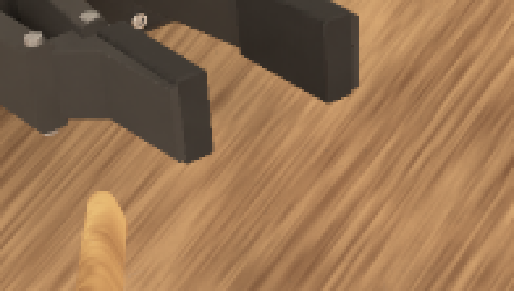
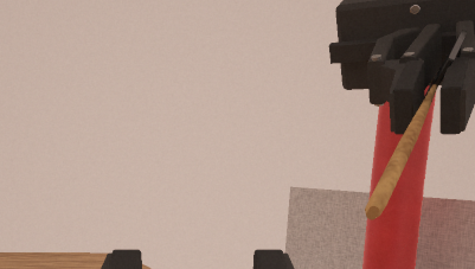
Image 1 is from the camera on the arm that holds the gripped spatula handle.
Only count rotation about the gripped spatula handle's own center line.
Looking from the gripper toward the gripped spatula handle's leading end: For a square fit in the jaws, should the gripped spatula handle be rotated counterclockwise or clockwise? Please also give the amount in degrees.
Clockwise, 28 degrees
